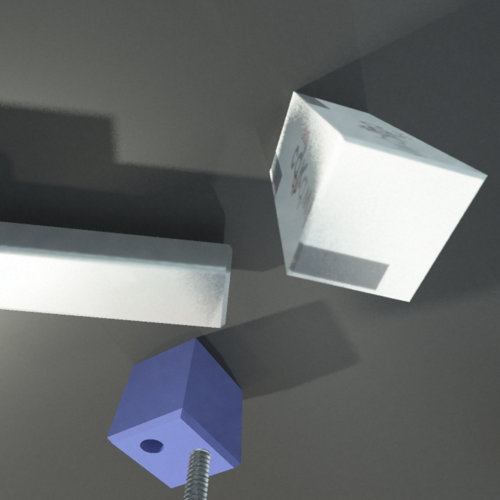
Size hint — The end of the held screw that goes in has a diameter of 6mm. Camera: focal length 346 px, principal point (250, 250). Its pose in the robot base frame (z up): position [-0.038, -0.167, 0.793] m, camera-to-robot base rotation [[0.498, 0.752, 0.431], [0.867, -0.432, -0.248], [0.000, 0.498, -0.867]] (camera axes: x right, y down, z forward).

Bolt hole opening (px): (152, 446)
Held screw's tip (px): (200, 454)
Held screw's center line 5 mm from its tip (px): (198, 473)
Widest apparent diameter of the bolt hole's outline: 24 px
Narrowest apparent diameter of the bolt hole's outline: 14 px
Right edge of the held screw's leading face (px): (210, 455)
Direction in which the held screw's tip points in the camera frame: [0.00, -0.50, 0.87]
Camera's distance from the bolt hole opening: 12.6 cm
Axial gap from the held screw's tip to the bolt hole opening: 7.1 mm
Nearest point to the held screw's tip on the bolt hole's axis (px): (146, 470)
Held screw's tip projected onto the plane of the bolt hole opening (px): (203, 429)
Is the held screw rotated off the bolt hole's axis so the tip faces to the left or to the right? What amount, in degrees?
0°
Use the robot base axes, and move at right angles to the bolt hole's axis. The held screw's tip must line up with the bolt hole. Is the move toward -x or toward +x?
-x
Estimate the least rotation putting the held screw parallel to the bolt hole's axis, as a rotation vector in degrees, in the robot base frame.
[0, 0, 0]
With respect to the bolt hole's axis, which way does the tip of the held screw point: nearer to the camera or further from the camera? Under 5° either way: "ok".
ok
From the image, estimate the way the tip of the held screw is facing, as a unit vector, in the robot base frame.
[0.00, 0.00, -1.00]
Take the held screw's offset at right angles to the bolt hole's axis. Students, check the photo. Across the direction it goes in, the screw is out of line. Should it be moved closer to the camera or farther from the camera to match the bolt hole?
Farther
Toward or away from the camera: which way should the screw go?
Away from the camera
